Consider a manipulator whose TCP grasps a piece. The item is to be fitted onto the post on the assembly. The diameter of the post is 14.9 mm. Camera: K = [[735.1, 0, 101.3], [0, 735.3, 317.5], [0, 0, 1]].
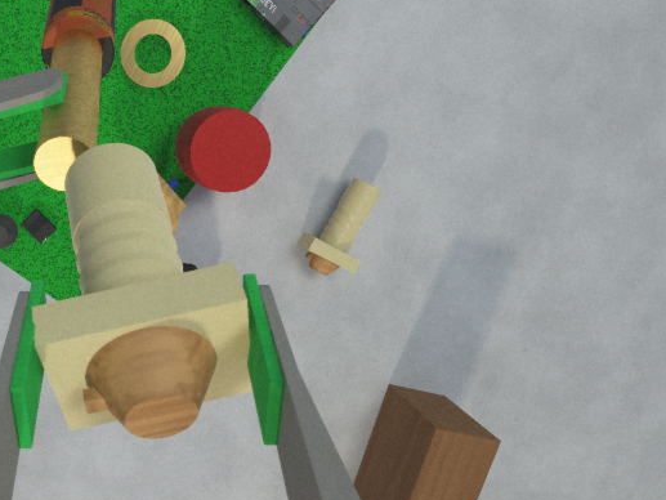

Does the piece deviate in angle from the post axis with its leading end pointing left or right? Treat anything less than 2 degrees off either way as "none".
Left
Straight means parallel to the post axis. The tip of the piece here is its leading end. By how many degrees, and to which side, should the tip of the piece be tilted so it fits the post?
8.8° to the right
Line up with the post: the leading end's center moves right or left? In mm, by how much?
Left, 11.2 mm
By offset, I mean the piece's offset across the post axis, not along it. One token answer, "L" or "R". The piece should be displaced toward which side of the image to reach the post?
L
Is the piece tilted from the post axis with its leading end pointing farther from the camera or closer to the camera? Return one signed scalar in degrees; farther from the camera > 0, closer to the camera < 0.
-3.9
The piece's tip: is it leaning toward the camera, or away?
toward
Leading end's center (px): [110, 181]
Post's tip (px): [64, 164]
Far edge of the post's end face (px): [63, 190]
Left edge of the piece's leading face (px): [64, 182]
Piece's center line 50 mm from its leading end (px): [145, 343]
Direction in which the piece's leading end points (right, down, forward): [-0.12, -0.74, 0.67]
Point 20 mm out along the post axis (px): [59, 212]
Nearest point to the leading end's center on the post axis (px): [63, 180]
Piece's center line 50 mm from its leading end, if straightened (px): [106, 330]
